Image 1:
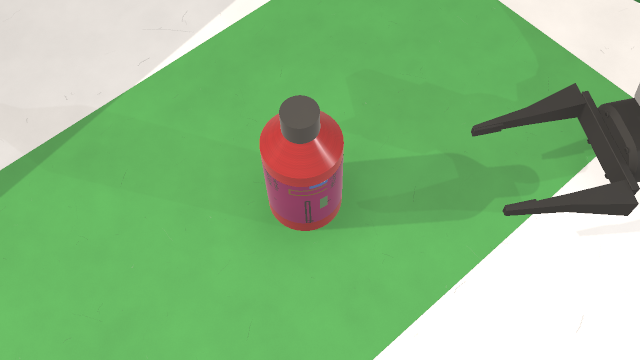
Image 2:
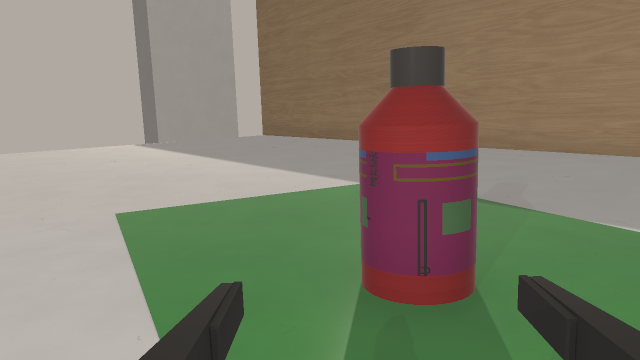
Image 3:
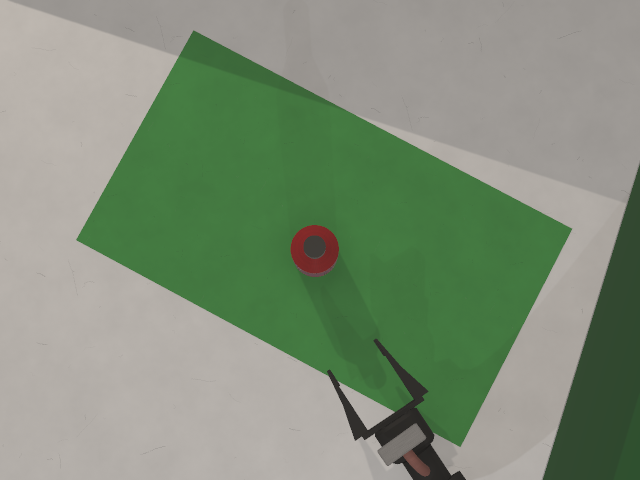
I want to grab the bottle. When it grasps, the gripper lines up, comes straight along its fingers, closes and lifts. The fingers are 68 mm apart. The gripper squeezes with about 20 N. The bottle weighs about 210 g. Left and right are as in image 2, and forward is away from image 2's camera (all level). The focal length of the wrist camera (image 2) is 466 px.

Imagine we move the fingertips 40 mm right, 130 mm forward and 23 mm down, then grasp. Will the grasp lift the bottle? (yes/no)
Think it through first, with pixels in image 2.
Open fingertips: (360, 237) and (489, 234)
Their height above the table: 29 mm
Way in: clear.
The fingers overlap it by 22 mm from their tips.
Width at the pads: 58 mm
Once gripped, the pads press on it about 20° from head-on.
Weight: about 210 g
Center of mass: (417, 190)
The pads can hold that.
Answer: yes
